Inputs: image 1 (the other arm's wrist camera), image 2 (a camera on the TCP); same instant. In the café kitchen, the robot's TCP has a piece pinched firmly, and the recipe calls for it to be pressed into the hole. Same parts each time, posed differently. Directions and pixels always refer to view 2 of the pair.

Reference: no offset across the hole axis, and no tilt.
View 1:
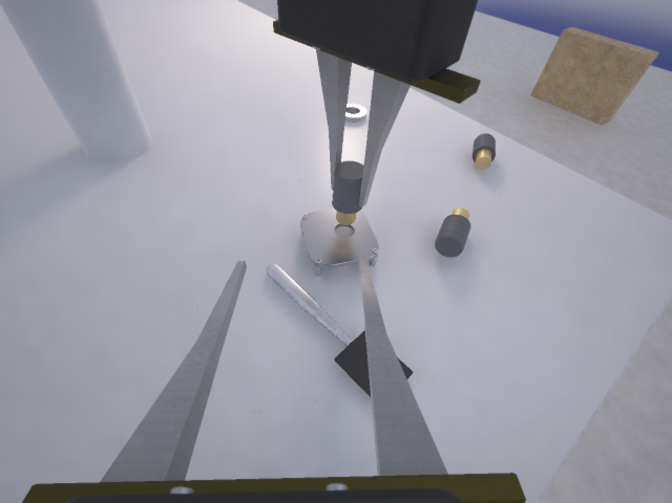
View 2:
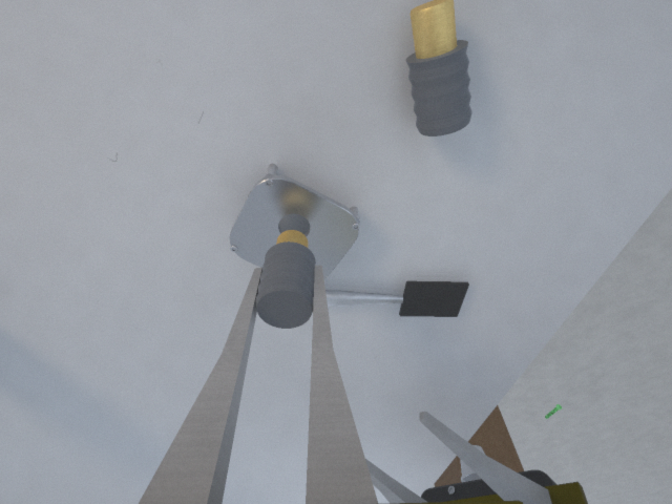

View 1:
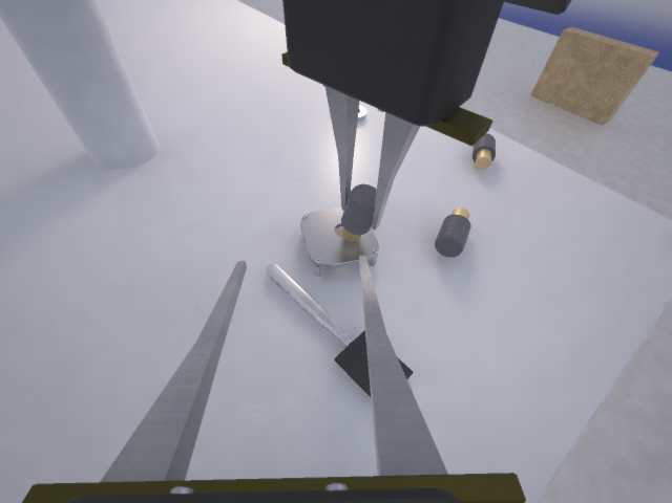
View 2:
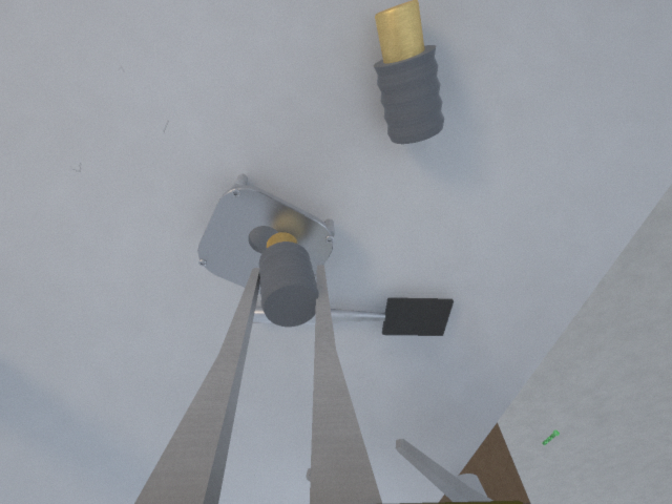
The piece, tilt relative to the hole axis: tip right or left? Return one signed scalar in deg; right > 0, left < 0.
-9.9
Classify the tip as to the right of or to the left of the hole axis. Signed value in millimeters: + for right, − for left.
8.6
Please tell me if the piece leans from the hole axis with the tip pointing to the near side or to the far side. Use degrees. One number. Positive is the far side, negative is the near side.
3.5

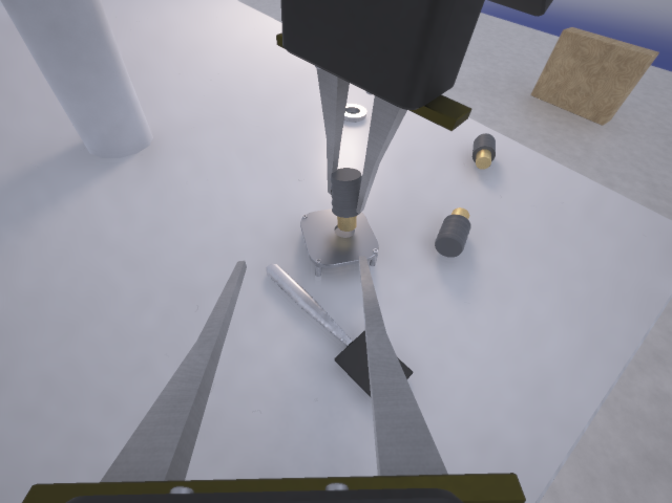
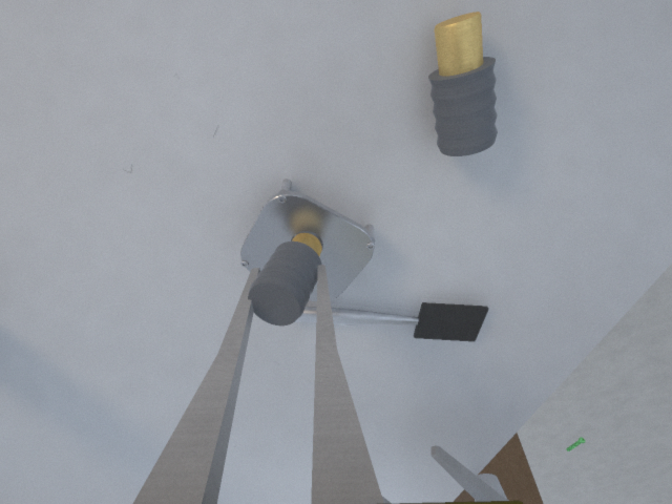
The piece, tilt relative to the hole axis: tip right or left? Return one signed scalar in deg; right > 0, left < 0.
11.4
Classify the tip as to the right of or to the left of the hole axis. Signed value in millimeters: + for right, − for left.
0.3
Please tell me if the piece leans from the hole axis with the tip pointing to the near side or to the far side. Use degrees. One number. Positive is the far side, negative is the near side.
1.9
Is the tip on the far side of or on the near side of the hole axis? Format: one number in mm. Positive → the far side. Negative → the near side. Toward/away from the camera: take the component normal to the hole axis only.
-2.0

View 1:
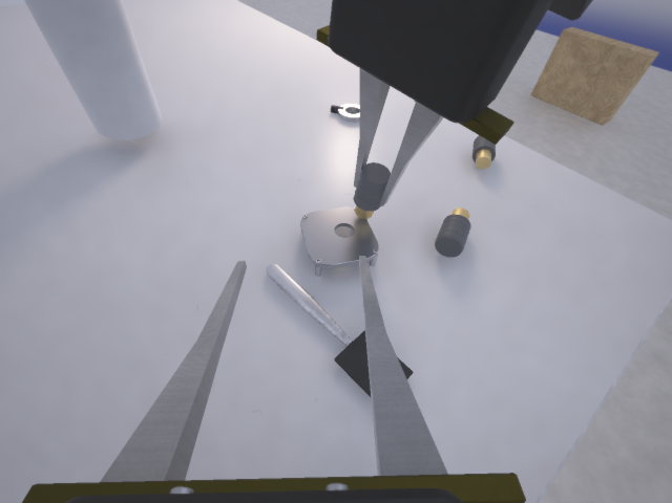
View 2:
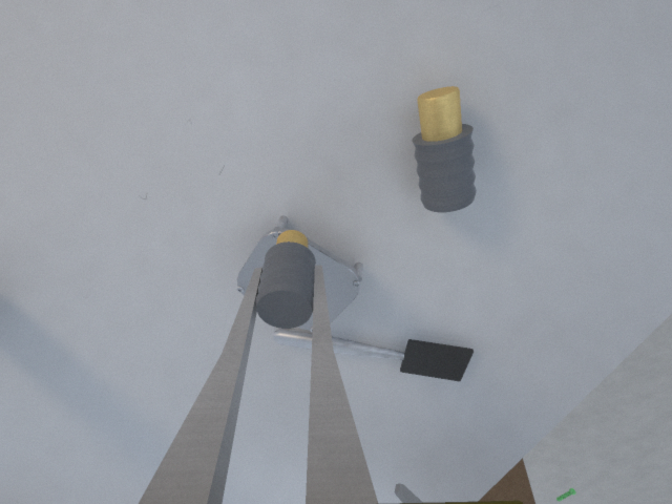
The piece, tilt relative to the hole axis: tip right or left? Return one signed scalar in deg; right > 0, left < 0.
-9.5
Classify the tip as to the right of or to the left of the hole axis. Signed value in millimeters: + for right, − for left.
-8.9
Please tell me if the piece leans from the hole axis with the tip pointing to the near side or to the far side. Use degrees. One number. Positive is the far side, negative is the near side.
0.1
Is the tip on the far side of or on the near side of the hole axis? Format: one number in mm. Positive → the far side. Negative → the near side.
-23.0
